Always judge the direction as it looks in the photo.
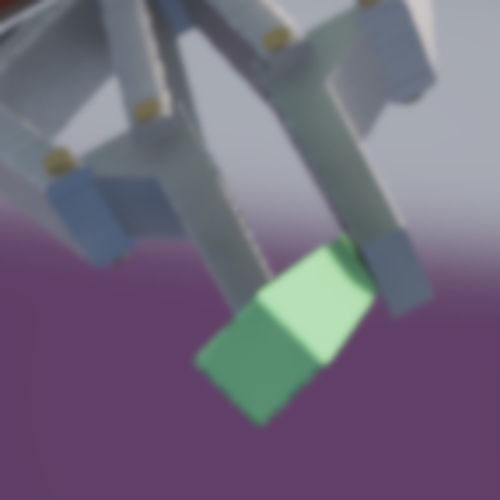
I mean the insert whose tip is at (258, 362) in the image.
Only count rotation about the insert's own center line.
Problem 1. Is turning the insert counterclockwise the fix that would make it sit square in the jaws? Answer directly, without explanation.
No
